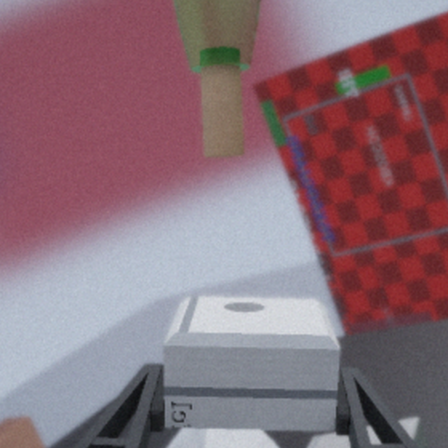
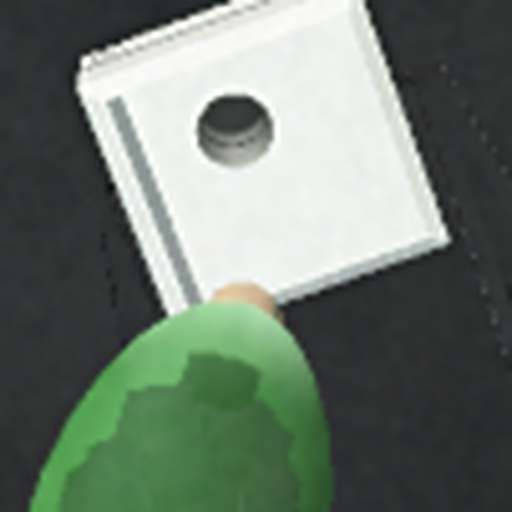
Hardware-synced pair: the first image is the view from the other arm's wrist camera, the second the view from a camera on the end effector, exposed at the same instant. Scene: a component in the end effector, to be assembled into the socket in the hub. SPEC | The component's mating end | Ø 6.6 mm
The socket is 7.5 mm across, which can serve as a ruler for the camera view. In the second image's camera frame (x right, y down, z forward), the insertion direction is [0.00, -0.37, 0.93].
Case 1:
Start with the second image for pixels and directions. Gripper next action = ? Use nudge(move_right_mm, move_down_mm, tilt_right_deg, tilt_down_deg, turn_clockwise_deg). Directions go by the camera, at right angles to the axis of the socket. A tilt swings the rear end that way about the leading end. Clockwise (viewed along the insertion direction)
nudge(0.1, -9.7, 6, 5, 0)
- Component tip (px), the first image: (224, 156)
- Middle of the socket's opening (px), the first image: (244, 307)
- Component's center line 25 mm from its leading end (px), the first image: (217, 9)
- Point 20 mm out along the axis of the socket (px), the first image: (246, 198)
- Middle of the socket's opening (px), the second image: (235, 131)
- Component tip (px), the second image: (242, 318)
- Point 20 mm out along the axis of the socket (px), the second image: (242, 183)
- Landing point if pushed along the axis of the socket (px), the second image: (232, 229)
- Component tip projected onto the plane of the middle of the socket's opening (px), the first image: (222, 320)
